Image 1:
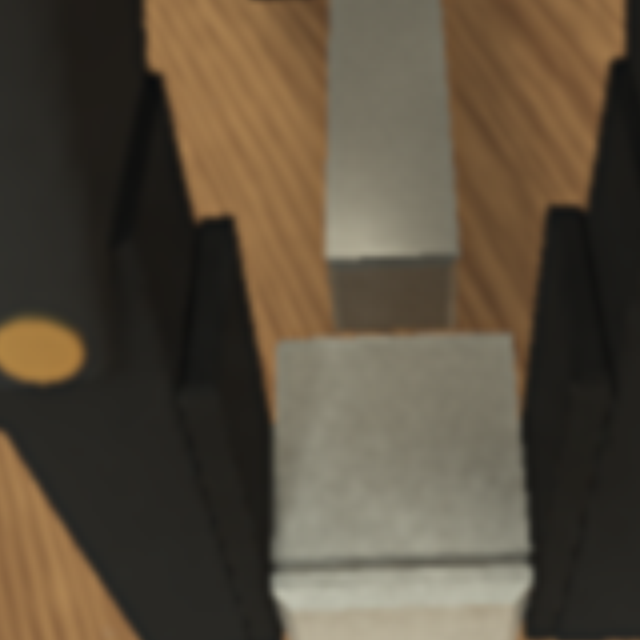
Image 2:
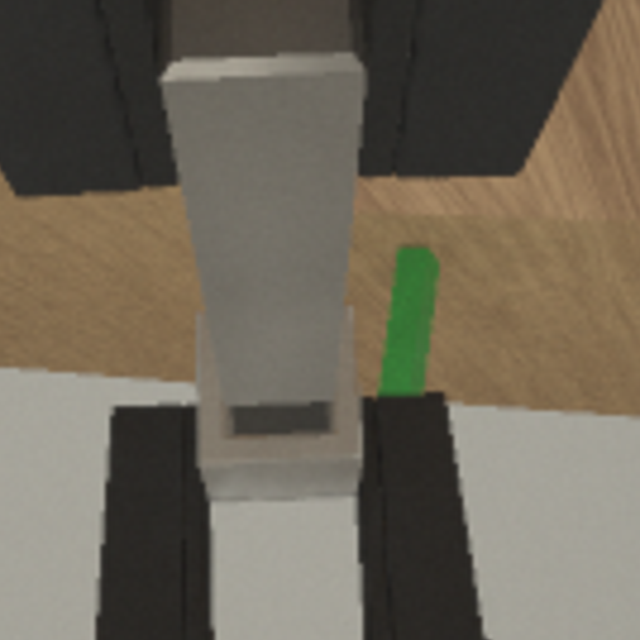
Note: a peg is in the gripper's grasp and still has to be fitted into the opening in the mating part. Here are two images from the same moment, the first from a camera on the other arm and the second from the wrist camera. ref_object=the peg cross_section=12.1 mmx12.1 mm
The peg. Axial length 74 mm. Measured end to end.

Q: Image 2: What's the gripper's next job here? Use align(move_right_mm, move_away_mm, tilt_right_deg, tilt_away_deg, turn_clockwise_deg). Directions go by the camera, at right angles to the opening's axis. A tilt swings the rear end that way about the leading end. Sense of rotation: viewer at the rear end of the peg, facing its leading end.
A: align(-0.1, -0.1, 0, 1, 0)
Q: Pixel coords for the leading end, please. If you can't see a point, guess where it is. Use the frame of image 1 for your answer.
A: (393, 300)
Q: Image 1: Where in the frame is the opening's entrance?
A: (396, 393)
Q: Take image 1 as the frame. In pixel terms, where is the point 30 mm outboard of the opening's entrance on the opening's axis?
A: (389, 157)
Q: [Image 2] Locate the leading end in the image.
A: (277, 353)
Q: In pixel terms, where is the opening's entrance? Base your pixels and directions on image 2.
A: (277, 382)
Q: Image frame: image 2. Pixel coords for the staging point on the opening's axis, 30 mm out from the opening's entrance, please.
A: (274, 293)
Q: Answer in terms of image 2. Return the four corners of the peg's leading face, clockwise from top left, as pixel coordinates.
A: (228, 311), (321, 307), (326, 396), (231, 400)
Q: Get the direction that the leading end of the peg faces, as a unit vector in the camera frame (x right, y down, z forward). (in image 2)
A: [0.03, 0.33, 0.94]
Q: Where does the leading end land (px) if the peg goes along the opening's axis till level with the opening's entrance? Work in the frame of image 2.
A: (278, 381)
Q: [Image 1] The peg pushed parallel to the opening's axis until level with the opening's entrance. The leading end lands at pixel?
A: (396, 394)
